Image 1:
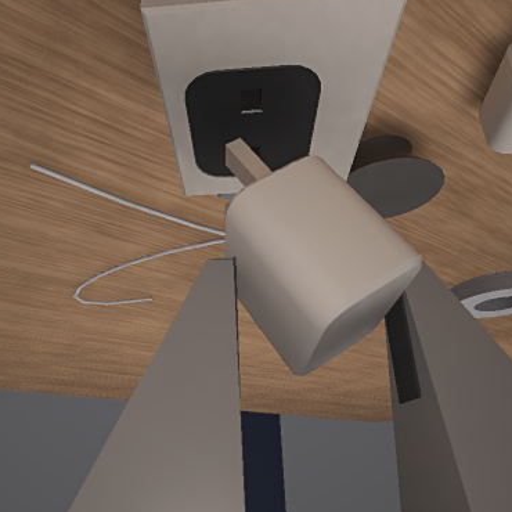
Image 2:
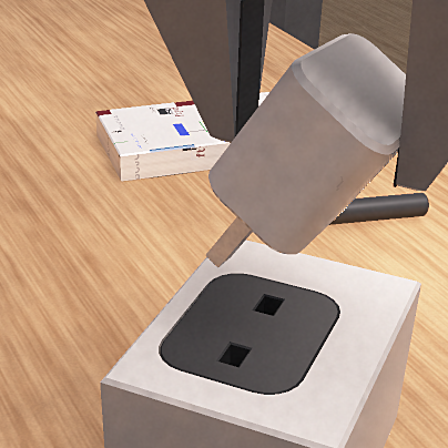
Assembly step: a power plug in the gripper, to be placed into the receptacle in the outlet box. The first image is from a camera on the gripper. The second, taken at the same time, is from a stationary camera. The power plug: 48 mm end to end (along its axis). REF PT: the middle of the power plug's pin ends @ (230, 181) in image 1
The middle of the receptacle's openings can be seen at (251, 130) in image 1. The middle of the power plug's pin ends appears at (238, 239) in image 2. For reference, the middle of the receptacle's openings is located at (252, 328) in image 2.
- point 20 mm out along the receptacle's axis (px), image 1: (254, 189)
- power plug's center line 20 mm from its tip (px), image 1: (276, 235)
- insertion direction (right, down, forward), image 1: [0.00, -0.92, 0.39]
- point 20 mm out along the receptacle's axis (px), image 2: (256, 257)
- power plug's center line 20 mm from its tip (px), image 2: (288, 181)
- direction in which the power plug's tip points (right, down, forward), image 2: [-0.52, 0.57, 0.63]
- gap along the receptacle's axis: 20 mm
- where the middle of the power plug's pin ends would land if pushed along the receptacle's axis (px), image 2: (235, 311)
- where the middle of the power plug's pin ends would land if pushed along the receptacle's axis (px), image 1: (228, 120)
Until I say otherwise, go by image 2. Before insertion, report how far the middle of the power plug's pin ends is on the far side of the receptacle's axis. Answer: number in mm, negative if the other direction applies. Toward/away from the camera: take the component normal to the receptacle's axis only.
7
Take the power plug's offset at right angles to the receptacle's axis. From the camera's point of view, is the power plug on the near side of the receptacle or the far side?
The far side.
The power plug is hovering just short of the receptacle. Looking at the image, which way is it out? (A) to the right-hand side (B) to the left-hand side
B
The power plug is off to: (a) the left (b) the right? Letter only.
a
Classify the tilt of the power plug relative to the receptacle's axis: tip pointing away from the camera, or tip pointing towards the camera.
away
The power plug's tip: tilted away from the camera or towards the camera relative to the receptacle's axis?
away
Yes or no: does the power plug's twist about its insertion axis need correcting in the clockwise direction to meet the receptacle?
No
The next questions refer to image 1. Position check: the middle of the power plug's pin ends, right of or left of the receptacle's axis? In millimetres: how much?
6 mm left
